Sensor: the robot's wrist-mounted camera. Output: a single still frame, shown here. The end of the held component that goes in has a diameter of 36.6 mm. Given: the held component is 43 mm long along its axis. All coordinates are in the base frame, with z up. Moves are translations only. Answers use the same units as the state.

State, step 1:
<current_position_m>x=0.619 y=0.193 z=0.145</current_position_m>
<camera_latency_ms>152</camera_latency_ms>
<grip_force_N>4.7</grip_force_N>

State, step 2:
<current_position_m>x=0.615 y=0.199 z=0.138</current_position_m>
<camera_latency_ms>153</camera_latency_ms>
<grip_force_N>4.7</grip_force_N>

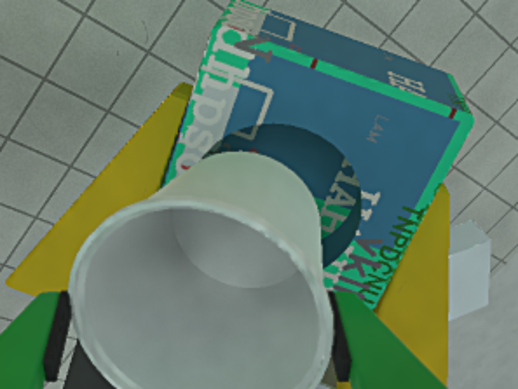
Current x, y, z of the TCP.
x=0.615 y=0.199 z=0.138
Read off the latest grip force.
4.7 N
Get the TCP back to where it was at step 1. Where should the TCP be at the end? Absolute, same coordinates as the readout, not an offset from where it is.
x=0.619 y=0.193 z=0.145
